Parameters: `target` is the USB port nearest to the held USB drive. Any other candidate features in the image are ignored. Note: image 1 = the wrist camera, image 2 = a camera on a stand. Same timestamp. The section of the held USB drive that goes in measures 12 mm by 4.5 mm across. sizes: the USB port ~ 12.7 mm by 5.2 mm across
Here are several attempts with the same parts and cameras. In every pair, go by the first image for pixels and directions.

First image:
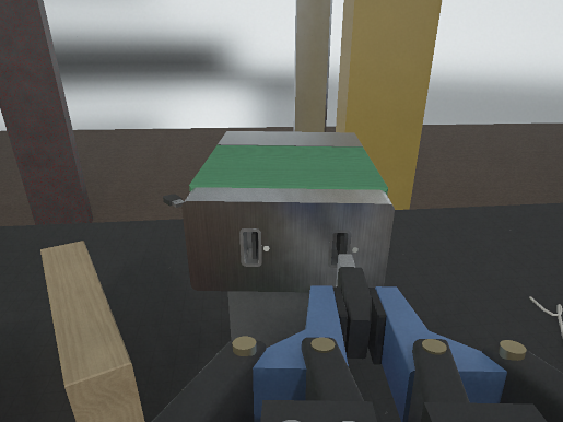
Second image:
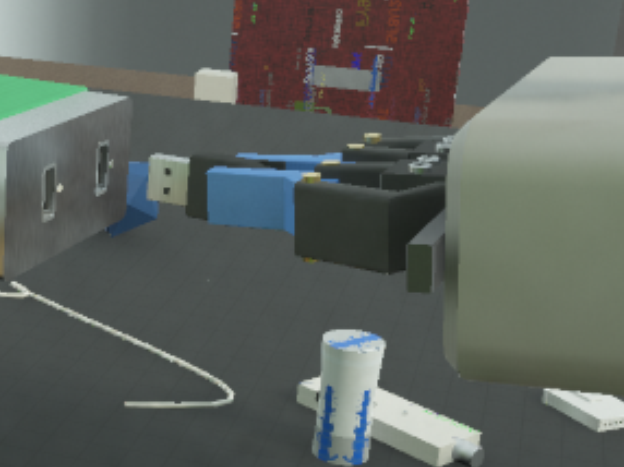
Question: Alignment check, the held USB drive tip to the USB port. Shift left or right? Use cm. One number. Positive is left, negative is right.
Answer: 0.0
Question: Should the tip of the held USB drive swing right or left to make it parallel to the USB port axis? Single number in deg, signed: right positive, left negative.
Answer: 0
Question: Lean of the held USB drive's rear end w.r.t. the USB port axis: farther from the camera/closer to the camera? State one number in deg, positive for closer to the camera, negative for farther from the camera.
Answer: 0
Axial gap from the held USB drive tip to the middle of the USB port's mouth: 1.5 cm

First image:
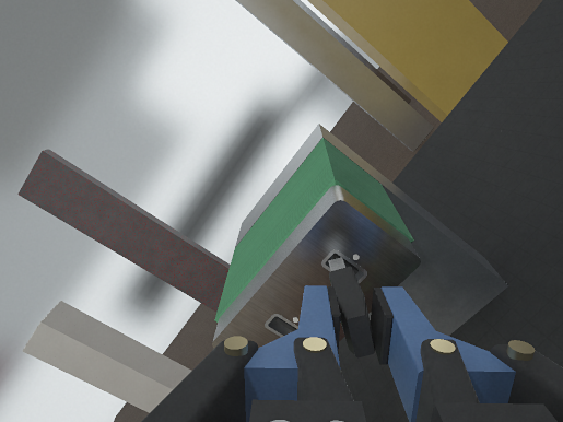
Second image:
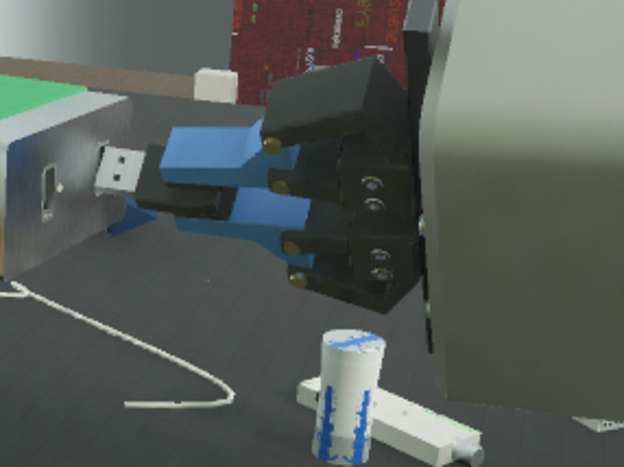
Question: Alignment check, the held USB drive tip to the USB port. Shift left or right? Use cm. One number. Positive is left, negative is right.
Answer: -0.2
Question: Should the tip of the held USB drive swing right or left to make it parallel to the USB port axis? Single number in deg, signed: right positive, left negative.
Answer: 4
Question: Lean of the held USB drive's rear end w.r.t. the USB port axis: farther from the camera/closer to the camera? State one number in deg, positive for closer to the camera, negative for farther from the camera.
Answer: 3
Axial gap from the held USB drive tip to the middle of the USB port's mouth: 0.1 cm
